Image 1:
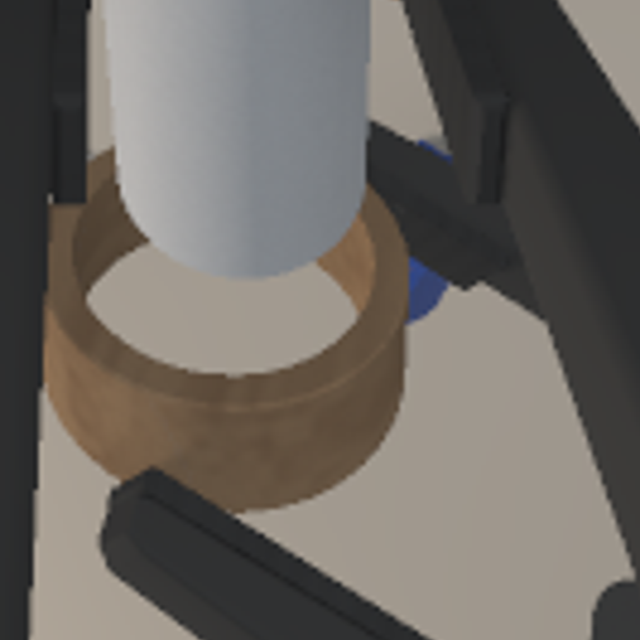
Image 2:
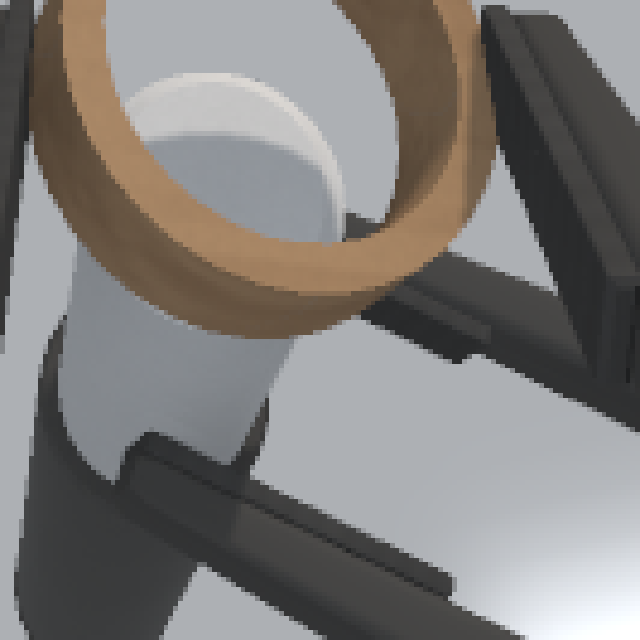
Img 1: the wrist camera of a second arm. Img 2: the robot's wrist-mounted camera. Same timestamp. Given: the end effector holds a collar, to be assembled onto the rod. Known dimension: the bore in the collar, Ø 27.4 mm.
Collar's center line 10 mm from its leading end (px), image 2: [283, 51]
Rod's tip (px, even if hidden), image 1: [240, 177]
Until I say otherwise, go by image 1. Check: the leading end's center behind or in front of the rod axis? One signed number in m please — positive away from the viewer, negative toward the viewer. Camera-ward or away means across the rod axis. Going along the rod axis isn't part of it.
0.0004
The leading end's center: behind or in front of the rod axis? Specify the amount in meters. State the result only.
Behind, 0.0004 m
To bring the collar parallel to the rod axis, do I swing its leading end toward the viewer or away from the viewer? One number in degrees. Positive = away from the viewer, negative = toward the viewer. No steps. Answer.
-12
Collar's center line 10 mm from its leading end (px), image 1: [221, 337]
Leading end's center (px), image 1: [221, 247]
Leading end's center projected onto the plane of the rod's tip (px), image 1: [219, 173]
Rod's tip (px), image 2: [219, 184]
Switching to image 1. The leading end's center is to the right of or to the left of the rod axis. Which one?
Left
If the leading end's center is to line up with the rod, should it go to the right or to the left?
Right
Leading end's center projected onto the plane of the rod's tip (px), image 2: [219, 160]
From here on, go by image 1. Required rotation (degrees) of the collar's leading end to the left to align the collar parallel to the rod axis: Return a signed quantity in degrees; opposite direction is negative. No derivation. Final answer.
2
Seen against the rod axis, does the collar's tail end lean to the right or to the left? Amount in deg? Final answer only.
Left, 2 degrees
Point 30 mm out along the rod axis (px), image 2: [276, 0]
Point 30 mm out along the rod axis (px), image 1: [246, 387]
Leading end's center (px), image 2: [235, 107]
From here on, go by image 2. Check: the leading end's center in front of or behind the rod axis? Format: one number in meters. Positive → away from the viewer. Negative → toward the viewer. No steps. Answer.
0.0019
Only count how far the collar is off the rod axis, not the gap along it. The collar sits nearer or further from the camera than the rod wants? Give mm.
Further, 1.9 mm.
